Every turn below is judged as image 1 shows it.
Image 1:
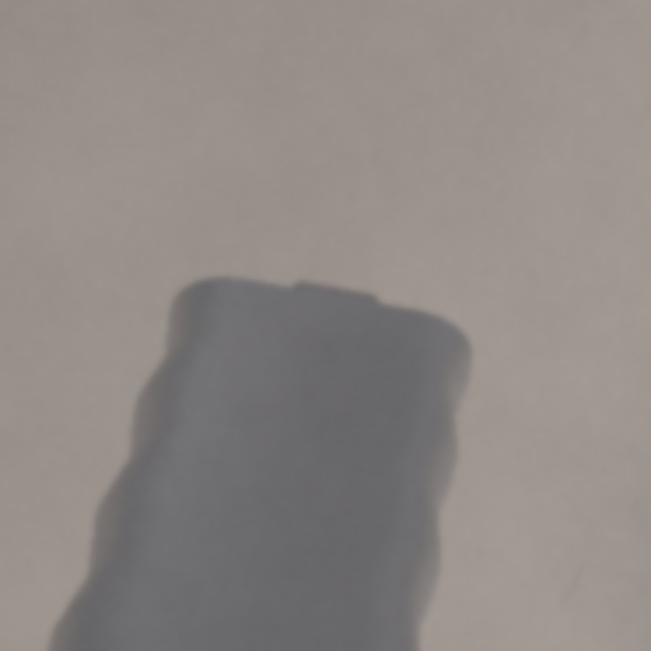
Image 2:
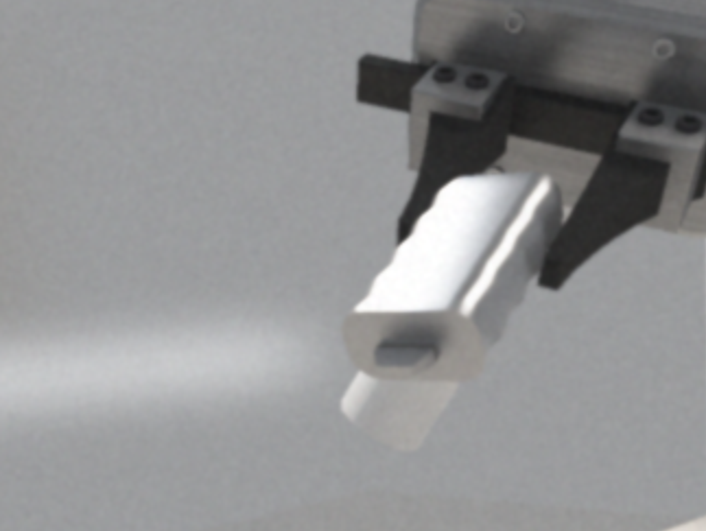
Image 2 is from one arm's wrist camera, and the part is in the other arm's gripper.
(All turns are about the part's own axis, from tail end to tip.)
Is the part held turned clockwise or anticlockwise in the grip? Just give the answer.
clockwise

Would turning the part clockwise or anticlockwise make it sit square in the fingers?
anticlockwise

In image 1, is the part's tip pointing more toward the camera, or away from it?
away
